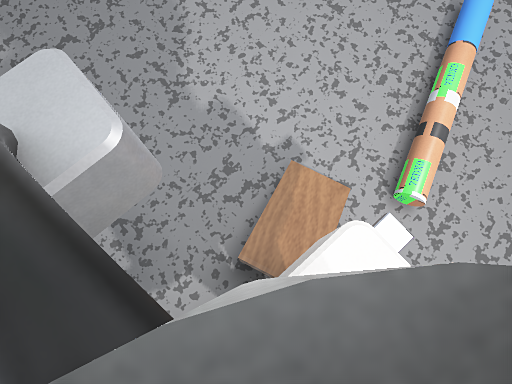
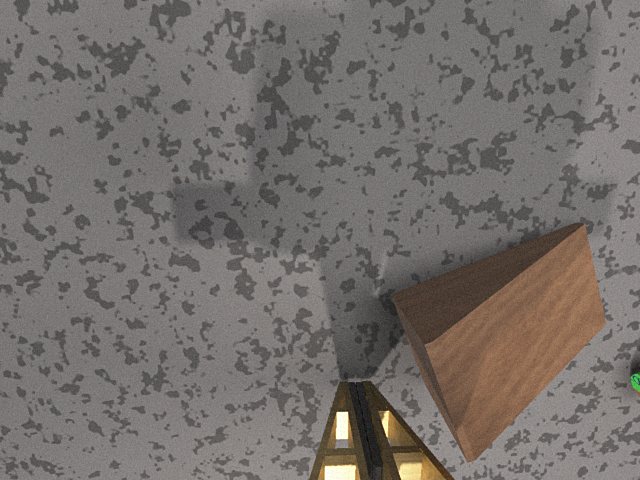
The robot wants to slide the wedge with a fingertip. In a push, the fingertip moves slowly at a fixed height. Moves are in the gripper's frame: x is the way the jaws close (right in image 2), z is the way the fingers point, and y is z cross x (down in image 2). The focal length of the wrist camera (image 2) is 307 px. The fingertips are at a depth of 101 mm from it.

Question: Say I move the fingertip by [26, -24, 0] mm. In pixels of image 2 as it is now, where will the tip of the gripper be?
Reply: [436, 319]

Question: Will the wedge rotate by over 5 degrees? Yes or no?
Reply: Yes

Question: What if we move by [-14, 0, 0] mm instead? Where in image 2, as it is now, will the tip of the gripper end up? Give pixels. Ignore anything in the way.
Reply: [312, 390]

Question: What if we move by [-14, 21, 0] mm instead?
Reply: [314, 443]

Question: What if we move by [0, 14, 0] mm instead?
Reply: [354, 425]
